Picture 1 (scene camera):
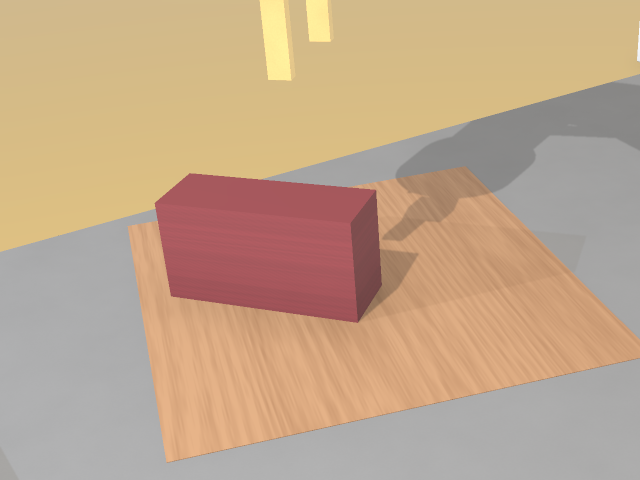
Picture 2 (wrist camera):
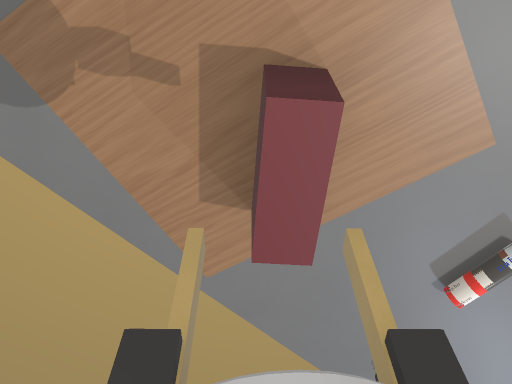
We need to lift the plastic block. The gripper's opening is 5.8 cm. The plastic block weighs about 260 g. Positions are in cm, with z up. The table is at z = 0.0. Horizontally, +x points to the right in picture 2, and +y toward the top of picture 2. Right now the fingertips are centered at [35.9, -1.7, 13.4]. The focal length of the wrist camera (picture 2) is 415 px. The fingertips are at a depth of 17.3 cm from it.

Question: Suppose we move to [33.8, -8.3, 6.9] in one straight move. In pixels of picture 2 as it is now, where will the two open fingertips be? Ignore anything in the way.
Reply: [187, 255] and [279, 255]

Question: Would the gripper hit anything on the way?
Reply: No.
